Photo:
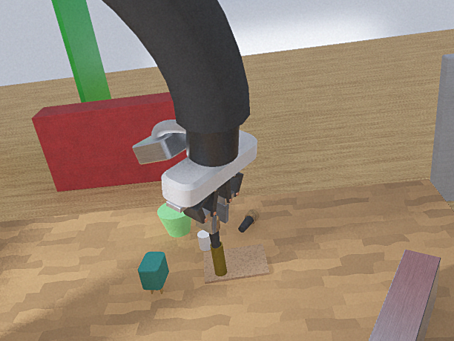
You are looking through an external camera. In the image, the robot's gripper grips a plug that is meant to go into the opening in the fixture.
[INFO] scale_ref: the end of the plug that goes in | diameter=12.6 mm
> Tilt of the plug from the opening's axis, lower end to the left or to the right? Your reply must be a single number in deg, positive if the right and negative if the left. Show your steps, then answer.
Lower end at x=215, y=245
10 mm back along its center line: x=214, y=239
If it were straight, that would be at x=214, y=239
The difference has a component of 0.1 px to the right
At about 0.83 px/mm, that's 0.1 / 0.83 = 0.1 mm
Its back end leans asin(0.1 / 10) = 1° that way, so its lower end points to the left
So: -1
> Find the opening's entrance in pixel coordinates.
x=216, y=244
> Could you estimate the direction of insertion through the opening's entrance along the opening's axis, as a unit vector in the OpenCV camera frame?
[0.13, 0.88, 0.46]
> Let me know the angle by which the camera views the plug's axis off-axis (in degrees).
49 deg
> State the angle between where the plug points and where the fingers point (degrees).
8 deg
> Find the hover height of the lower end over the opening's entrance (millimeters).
0.5 mm
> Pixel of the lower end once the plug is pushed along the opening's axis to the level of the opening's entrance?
x=215, y=245
